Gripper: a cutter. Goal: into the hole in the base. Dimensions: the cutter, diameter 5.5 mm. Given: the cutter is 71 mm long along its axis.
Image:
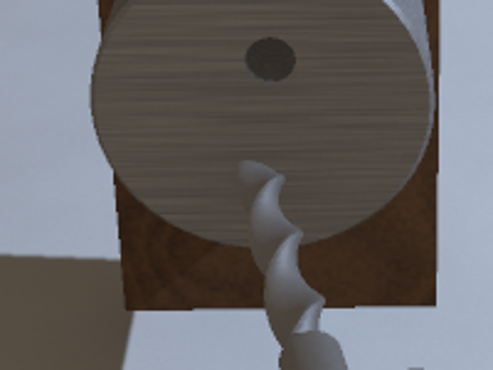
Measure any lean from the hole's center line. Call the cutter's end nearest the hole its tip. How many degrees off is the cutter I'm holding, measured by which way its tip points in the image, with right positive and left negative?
-9°
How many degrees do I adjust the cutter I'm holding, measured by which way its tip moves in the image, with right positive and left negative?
9°
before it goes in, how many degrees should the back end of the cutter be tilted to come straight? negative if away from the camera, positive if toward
-11°
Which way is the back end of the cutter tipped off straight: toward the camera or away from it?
The back end is tipped toward the camera.
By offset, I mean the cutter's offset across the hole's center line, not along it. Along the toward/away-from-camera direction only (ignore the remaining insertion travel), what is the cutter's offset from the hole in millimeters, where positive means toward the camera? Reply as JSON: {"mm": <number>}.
{"mm": -1.2}
